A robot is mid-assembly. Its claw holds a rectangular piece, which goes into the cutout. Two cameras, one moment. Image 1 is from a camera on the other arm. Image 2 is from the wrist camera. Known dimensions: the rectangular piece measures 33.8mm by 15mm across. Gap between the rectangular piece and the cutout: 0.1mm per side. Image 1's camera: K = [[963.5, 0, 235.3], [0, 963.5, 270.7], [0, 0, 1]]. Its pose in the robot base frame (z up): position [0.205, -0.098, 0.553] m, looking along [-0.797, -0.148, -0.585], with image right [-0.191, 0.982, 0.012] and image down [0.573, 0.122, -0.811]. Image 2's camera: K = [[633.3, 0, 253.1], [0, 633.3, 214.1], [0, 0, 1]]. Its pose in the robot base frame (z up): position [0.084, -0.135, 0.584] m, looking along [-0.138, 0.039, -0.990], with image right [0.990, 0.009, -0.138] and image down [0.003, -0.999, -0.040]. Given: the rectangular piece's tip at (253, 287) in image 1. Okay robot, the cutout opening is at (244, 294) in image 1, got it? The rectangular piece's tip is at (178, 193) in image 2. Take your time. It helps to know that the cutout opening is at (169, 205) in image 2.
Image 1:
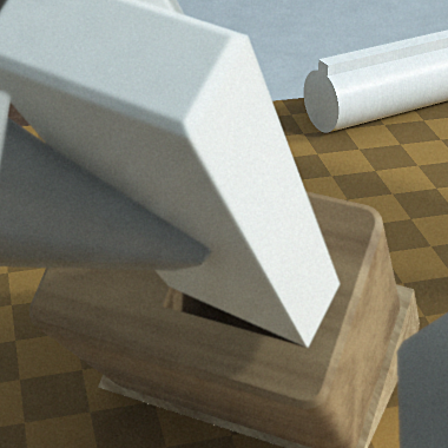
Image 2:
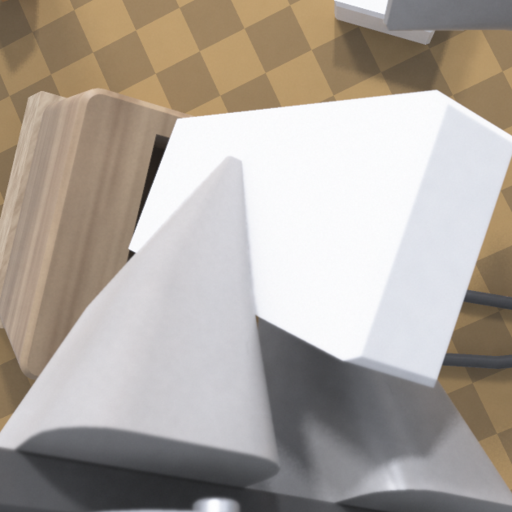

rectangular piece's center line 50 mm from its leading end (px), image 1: (191, 186)
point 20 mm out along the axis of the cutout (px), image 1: (222, 261)
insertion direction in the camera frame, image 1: [0.22, 0.35, 0.91]
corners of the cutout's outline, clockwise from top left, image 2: (156, 133), (210, 148), (181, 274), (126, 264)
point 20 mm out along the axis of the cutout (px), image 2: (197, 212)
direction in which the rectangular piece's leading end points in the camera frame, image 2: [-0.45, -0.10, 0.89]
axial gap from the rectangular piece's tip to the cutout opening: 6.1 mm
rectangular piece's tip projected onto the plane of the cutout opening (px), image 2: (170, 192)
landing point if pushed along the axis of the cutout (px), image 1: (259, 296)

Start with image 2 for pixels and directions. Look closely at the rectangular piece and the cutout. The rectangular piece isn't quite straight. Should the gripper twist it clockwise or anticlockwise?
anticlockwise

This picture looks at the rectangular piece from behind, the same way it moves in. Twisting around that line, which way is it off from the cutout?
Clockwise.

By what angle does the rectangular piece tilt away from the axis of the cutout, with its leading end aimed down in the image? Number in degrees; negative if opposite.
0
